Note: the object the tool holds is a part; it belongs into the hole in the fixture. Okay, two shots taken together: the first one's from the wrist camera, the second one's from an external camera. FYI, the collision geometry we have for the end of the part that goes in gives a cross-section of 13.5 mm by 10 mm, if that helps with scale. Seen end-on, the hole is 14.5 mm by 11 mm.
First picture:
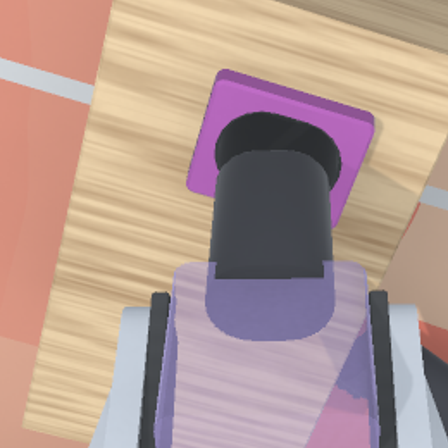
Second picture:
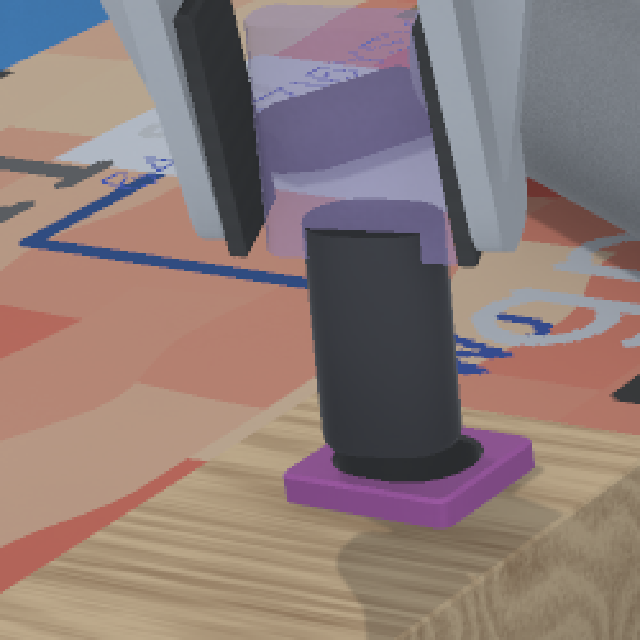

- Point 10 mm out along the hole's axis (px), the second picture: (394, 359)
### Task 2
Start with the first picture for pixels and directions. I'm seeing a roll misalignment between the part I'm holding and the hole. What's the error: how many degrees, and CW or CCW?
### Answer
18° CCW
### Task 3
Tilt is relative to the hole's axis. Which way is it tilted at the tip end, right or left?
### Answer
left
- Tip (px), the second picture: (393, 437)
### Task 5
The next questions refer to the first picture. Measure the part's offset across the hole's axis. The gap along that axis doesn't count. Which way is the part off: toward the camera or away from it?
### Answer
Away from the camera, 1.9 mm.
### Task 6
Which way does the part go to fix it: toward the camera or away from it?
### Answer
Toward the camera, 1.9 mm.
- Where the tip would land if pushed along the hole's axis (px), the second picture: (396, 462)
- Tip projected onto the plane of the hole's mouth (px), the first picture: (273, 173)
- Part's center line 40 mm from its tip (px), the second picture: (356, 42)
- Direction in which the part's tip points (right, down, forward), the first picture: [0.00, -0.65, 0.76]
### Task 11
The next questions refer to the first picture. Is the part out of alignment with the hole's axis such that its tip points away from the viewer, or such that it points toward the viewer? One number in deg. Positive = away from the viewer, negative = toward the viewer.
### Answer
0
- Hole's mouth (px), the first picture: (278, 160)
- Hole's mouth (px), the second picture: (407, 454)
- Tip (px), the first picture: (272, 185)
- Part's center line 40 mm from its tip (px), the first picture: (267, 422)
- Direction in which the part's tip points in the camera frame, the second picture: [0.02, 0.91, 0.40]
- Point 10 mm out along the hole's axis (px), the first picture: (273, 206)
